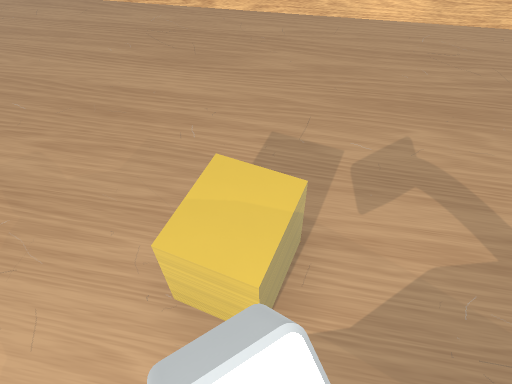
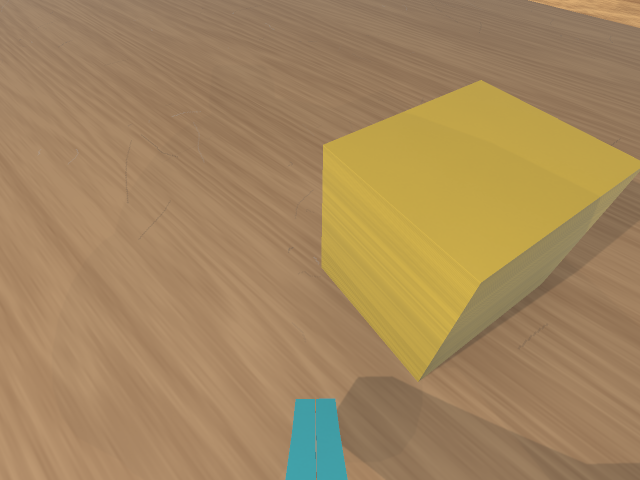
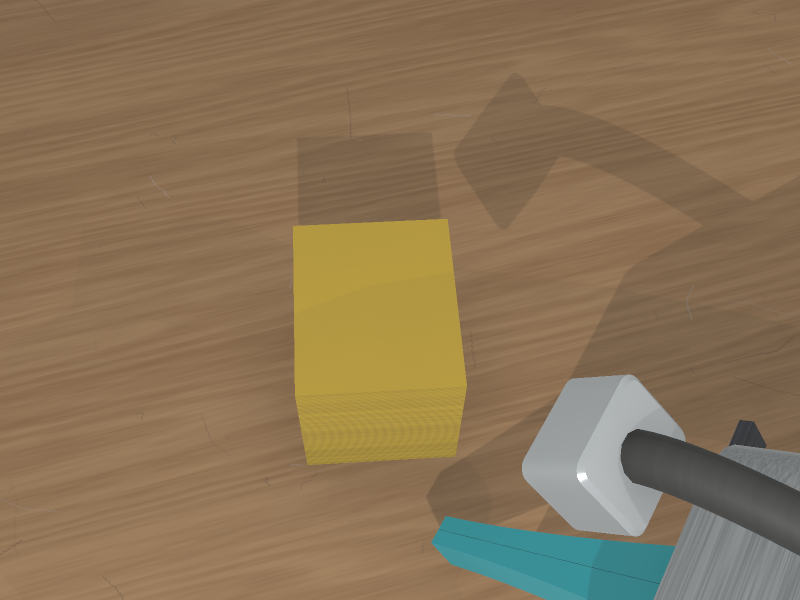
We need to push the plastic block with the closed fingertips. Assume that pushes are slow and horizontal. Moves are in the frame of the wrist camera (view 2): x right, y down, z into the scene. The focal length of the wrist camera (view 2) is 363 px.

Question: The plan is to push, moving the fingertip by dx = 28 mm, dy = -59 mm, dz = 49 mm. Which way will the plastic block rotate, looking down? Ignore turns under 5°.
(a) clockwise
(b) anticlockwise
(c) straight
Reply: a
